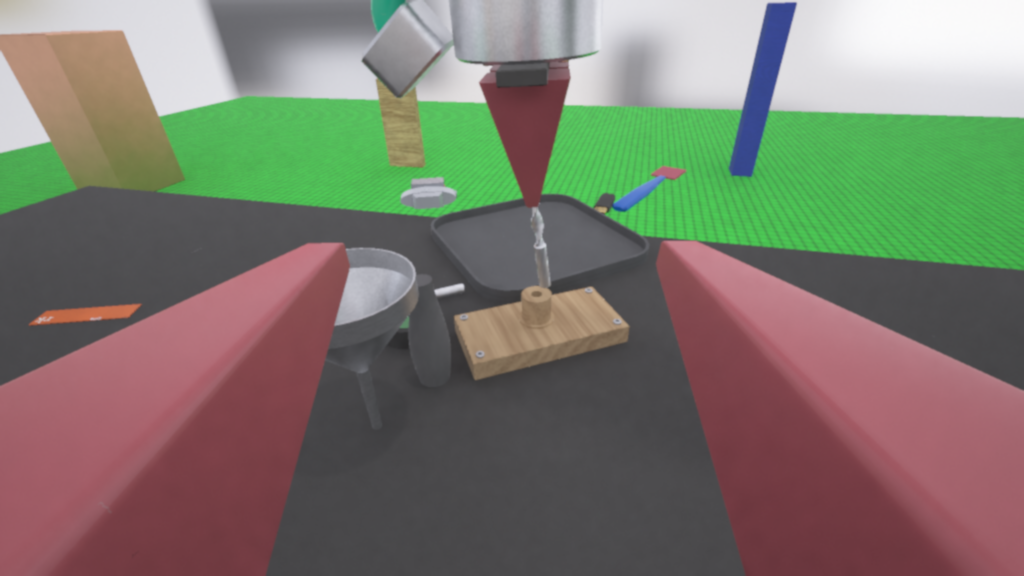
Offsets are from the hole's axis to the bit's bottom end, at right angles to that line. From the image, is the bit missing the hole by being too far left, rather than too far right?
No
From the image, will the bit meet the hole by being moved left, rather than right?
Yes
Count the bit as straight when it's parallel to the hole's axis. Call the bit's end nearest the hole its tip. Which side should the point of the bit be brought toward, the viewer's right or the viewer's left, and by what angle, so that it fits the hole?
The viewer's left, 7°
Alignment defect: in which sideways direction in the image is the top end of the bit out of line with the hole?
Left
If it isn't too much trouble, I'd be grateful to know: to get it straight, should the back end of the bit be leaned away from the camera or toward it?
Away
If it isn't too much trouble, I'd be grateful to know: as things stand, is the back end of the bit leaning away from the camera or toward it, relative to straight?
Toward
